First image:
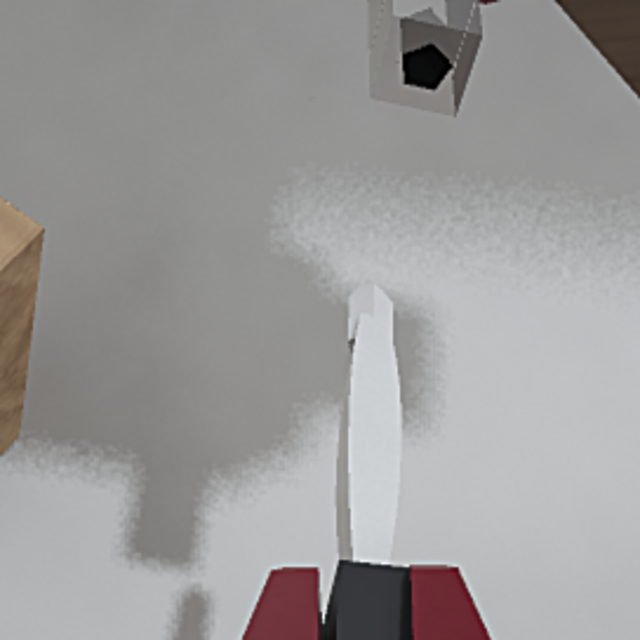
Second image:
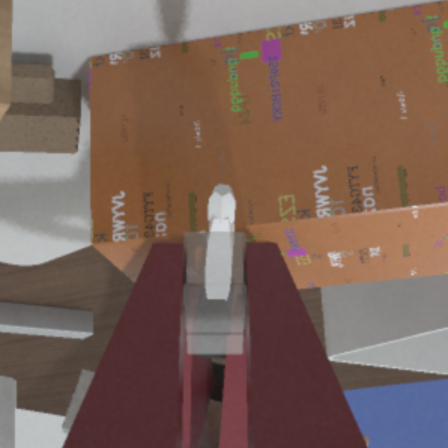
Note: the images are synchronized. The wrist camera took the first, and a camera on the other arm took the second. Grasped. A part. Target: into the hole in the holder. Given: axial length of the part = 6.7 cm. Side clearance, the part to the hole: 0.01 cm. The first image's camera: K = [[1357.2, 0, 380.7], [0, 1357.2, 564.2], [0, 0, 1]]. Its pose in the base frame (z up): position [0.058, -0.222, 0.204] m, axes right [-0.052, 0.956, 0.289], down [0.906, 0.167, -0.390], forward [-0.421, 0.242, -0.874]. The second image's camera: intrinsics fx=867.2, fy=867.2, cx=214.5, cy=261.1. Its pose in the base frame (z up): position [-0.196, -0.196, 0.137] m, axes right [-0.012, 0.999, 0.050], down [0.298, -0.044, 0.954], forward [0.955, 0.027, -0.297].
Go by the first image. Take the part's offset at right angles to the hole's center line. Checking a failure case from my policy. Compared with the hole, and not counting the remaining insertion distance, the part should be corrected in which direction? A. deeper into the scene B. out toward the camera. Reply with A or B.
B
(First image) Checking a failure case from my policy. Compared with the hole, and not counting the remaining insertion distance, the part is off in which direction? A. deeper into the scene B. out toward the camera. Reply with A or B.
A
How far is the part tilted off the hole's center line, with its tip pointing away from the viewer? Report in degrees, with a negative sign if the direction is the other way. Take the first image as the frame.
-1
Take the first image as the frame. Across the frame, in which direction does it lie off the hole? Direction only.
left
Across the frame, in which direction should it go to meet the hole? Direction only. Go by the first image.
right
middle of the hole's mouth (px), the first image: (425, 67)
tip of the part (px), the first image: (370, 291)
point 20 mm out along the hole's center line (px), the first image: (433, 186)
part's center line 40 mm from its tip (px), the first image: (366, 556)
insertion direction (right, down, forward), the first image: [-0.02, -0.79, 0.62]
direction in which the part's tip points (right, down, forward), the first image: [0.00, -0.80, 0.60]
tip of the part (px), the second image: (222, 189)
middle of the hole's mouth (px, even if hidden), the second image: (214, 329)
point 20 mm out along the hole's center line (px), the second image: (214, 375)
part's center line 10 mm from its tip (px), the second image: (221, 217)
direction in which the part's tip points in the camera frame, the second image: [0.02, -0.50, -0.87]
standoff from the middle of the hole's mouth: 0.2 mm
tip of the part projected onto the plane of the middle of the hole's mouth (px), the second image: (222, 189)
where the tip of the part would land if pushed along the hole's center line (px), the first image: (370, 290)
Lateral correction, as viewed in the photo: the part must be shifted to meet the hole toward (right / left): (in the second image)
Left
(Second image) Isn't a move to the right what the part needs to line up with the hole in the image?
No
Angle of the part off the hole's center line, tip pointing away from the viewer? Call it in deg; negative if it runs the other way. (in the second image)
-1
